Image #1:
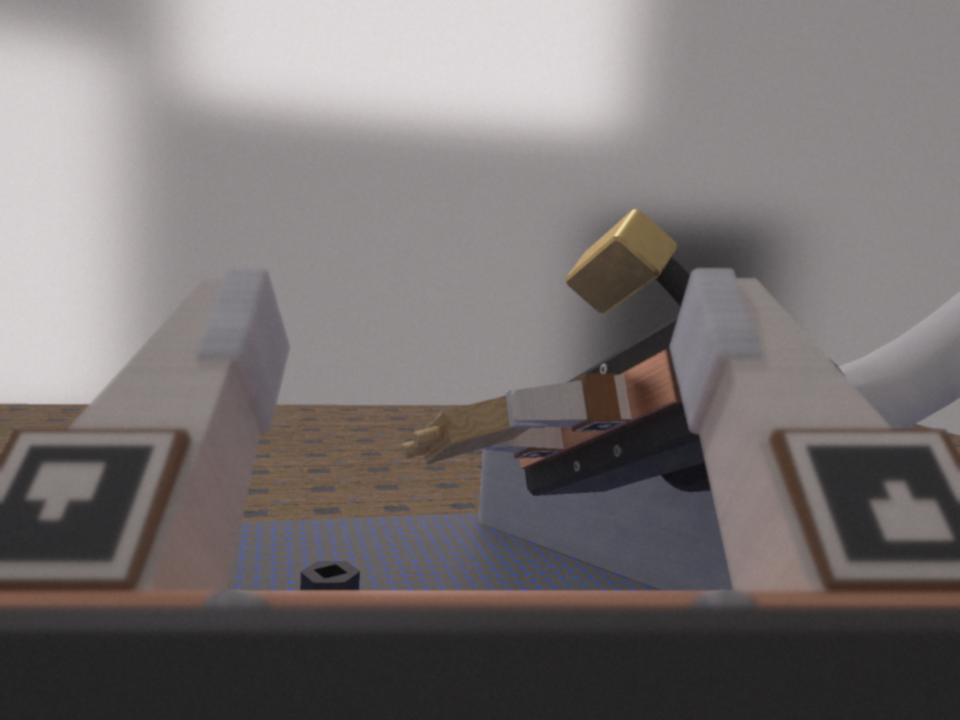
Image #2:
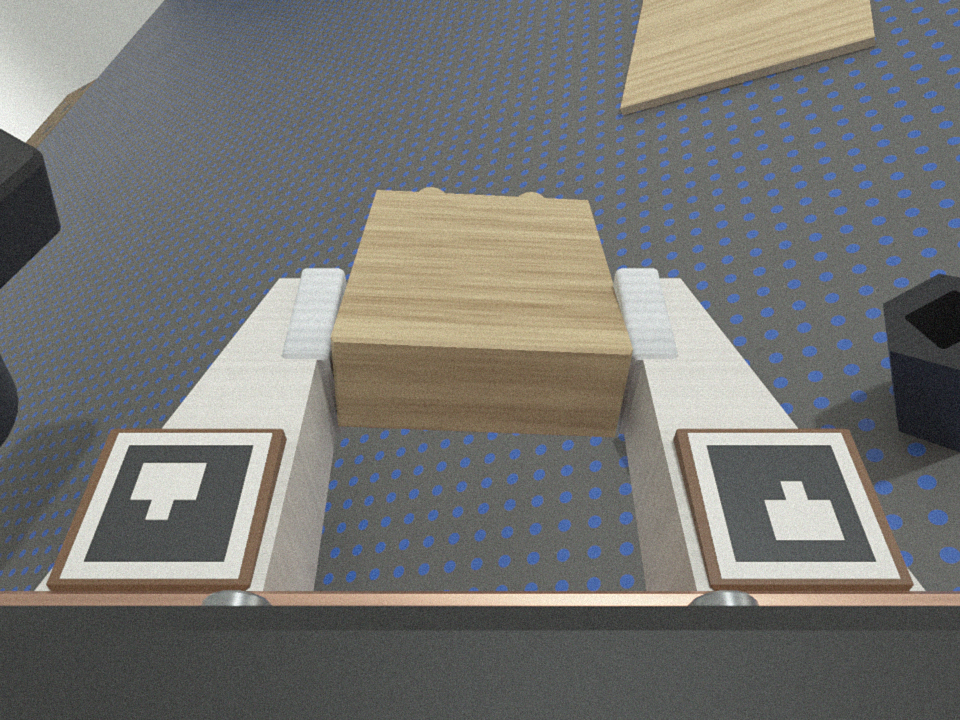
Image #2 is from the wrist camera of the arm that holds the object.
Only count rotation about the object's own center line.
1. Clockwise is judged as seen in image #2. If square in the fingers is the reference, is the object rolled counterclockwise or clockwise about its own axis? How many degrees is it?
clockwise, 2.8°

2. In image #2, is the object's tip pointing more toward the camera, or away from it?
away
